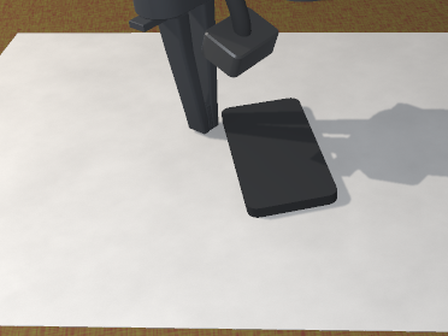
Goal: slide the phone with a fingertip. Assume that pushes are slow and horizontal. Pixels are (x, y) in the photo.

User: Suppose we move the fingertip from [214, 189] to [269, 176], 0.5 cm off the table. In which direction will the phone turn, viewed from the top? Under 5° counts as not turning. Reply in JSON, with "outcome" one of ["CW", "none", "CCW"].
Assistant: {"outcome": "CCW"}
